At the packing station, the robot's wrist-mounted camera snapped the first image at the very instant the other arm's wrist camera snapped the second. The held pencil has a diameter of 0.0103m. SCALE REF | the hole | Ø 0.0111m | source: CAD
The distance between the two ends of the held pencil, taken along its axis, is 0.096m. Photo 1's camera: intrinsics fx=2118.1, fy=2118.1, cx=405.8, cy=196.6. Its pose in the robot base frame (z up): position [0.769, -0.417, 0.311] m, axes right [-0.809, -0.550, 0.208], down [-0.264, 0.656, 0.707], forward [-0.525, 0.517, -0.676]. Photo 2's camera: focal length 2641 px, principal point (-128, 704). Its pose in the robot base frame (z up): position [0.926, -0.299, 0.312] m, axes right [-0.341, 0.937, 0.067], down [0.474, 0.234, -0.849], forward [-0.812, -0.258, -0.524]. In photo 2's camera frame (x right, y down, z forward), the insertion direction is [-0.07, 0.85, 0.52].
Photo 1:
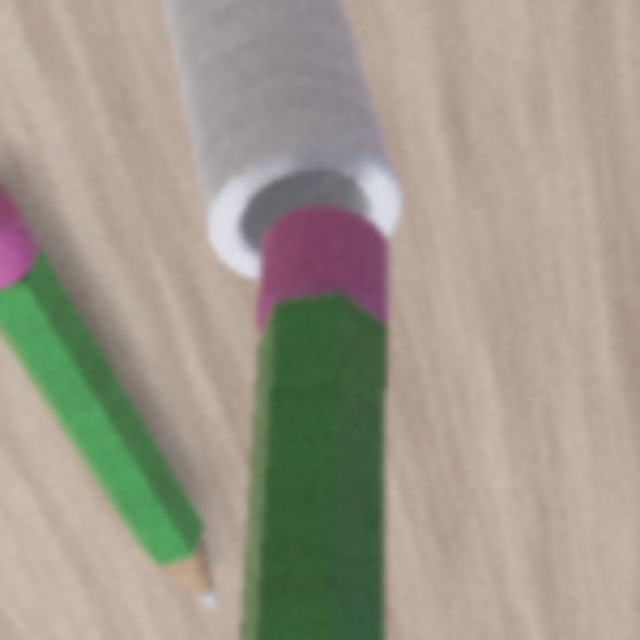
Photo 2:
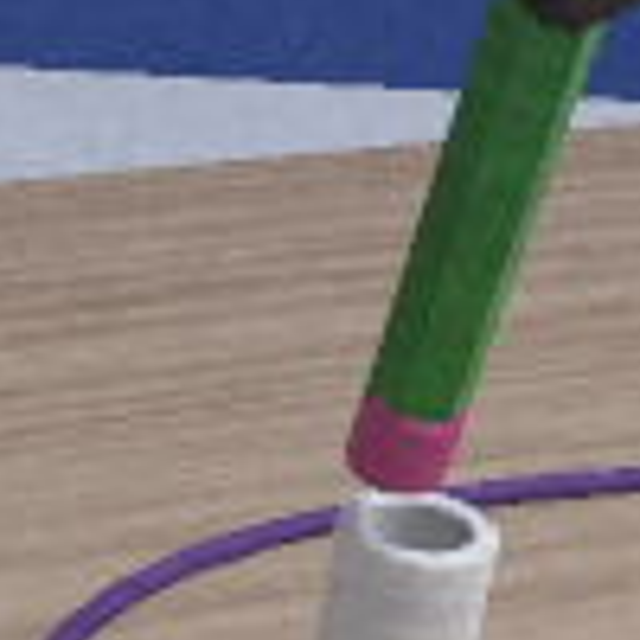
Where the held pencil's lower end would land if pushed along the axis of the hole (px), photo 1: (312, 188)

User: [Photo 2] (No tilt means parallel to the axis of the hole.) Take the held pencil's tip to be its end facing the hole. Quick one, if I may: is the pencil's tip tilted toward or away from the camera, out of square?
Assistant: Away

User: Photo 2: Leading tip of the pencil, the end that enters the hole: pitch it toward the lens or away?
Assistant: Toward the lens
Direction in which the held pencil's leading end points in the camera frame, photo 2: [-0.13, 0.72, 0.68]
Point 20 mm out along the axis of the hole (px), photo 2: (454, 341)
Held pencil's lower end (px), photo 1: (325, 240)
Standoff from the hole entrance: 5.9 mm
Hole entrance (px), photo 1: (306, 220)
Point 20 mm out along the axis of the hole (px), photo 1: (352, 406)
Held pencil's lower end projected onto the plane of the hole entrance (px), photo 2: (382, 523)
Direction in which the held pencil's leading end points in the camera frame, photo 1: [0.00, -0.73, 0.68]
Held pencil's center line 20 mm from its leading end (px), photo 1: (318, 443)
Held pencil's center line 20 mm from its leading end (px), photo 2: (448, 304)

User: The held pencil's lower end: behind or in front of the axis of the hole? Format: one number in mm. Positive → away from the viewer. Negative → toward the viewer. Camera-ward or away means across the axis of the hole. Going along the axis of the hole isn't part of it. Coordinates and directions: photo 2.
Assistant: -1.2

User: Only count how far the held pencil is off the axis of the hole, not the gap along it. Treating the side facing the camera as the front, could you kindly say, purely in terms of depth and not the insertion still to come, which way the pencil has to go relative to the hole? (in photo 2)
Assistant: Toward the back
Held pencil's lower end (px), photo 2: (392, 470)
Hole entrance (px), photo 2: (418, 523)

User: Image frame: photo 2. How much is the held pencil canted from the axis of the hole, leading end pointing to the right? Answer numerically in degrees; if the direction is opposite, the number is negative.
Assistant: -6.4

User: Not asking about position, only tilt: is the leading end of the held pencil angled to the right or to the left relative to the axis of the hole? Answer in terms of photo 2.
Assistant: Left

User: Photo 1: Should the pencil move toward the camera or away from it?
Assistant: away
